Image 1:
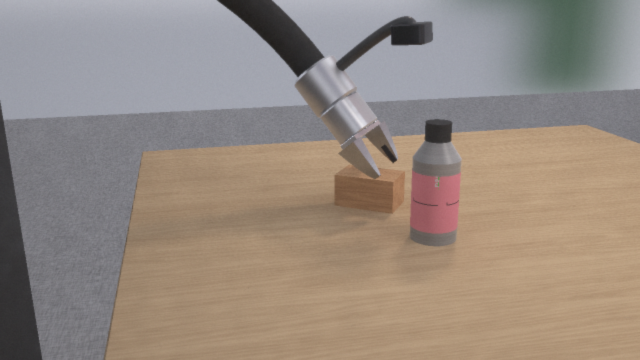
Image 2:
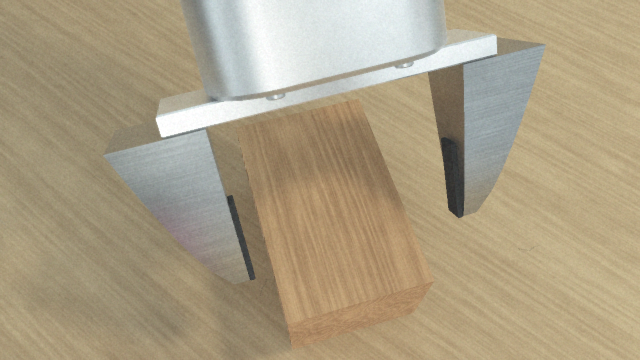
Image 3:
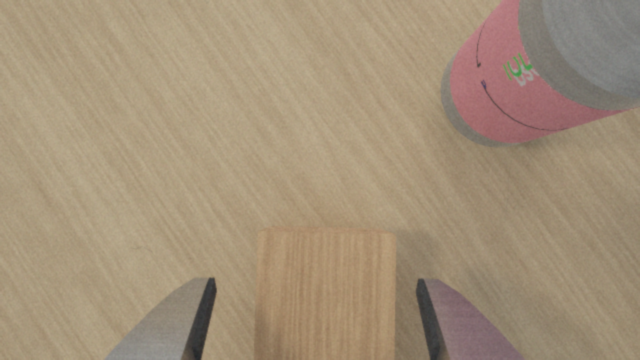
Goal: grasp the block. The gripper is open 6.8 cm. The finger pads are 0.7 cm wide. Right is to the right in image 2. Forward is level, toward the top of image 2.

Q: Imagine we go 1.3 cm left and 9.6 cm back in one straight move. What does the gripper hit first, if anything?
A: The bottle
